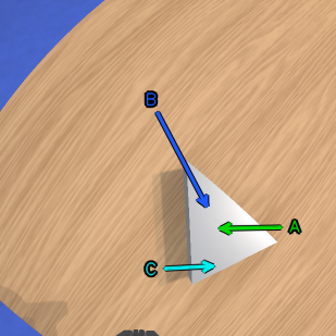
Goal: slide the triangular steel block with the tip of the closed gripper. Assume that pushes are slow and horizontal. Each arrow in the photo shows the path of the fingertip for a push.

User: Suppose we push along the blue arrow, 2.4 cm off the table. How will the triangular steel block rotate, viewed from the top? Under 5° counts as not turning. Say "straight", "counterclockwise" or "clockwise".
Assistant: straight
